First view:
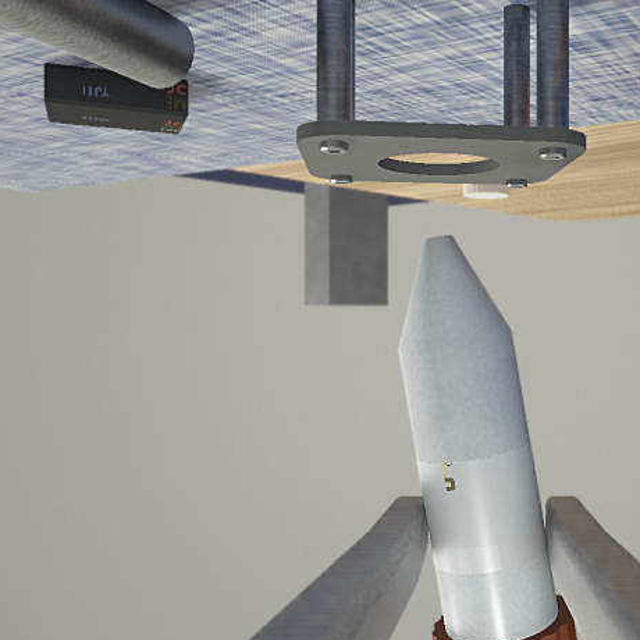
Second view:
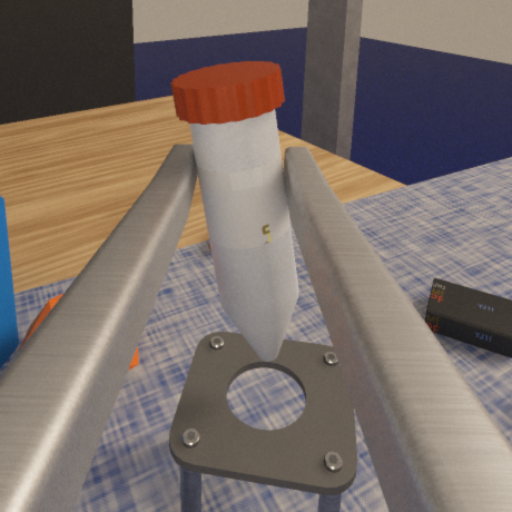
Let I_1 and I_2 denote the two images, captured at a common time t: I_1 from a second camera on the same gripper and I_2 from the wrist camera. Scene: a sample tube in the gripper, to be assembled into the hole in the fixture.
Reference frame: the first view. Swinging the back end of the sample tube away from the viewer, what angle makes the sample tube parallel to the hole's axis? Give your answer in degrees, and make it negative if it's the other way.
-1
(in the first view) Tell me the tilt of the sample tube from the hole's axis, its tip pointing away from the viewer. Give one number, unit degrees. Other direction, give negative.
-1
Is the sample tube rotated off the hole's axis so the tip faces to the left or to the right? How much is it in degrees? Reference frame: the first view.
left, 10 degrees
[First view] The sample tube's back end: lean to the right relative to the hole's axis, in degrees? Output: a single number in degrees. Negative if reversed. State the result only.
10
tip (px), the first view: (438,237)
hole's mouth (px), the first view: (439,165)
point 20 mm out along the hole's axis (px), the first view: (439,284)
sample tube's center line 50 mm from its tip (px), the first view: (487,529)
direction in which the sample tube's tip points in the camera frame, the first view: [-0.16, -0.99, -0.02]
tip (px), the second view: (268,354)
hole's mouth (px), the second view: (266,393)
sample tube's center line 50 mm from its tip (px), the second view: (240,169)
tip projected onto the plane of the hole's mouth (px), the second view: (266,393)
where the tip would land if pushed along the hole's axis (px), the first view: (438,165)
